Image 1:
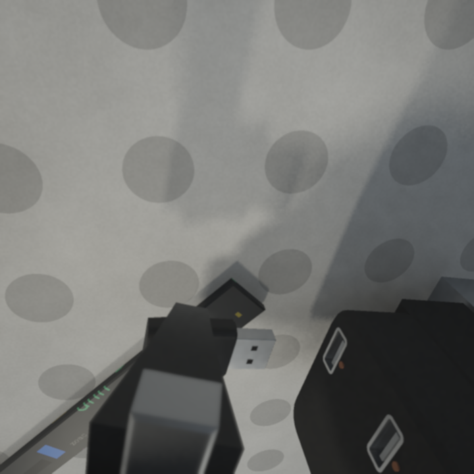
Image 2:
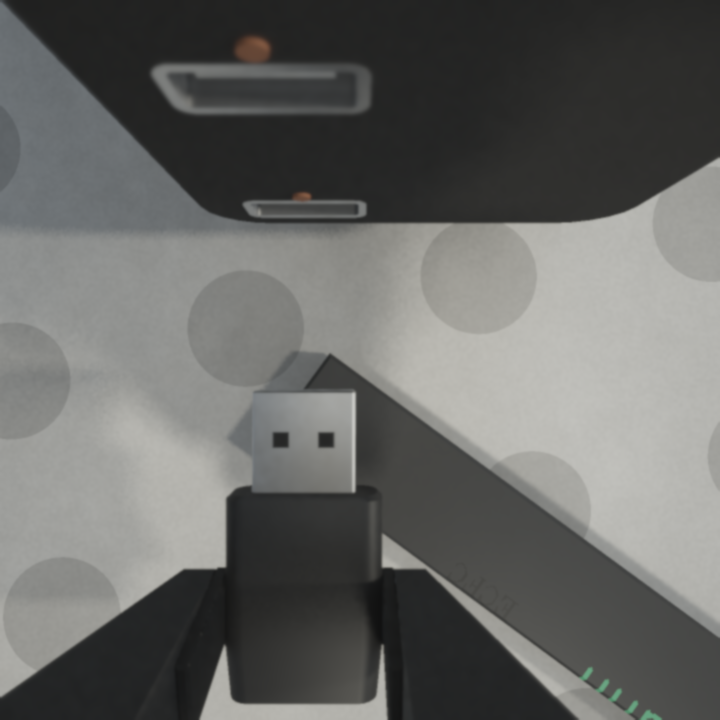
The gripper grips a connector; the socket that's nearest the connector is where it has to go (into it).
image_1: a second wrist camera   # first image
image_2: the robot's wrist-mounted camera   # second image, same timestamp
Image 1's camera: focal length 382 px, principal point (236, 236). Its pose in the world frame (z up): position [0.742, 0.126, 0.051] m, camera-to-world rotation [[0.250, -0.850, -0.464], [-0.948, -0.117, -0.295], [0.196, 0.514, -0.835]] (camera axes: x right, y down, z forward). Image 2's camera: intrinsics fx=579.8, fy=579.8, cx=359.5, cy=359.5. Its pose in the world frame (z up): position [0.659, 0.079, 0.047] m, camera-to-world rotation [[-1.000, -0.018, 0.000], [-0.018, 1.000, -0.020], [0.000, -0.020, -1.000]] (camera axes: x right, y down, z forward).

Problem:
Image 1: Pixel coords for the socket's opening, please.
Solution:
(334, 350)

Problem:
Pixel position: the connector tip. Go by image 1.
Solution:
(268, 349)

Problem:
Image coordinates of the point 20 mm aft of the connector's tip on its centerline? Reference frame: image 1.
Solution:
(201, 347)

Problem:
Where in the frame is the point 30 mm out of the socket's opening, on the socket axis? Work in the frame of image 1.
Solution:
(242, 349)

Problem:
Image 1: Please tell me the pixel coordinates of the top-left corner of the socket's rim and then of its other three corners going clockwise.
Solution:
(338, 329), (345, 342), (330, 372), (324, 358)

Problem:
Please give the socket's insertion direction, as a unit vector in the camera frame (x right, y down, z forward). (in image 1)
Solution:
[0.95, 0.10, 0.29]

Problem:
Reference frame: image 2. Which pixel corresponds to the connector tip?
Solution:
(305, 390)

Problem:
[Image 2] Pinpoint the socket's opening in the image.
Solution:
(306, 209)

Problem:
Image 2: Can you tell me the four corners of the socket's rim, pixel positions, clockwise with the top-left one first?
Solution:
(249, 202), (358, 202), (359, 215), (257, 215)

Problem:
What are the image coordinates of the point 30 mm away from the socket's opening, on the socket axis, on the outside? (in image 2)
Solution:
(305, 458)

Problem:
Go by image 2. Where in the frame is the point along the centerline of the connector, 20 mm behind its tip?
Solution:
(305, 557)

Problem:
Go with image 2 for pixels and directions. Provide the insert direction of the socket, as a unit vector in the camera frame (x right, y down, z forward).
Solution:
[0.00, -1.00, 0.02]

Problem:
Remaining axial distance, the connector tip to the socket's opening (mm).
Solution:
22 mm

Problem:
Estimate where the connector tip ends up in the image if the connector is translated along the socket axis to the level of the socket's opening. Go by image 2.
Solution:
(305, 209)

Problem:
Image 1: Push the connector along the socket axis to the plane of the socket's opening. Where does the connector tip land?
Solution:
(334, 350)

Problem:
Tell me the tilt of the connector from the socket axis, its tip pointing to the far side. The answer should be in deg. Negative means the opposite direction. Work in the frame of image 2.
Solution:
0

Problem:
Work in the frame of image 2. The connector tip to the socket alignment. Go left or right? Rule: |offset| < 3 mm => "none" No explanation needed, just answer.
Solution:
none

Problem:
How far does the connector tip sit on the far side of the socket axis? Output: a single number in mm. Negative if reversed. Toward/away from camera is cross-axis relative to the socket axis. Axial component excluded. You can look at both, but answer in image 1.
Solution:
0
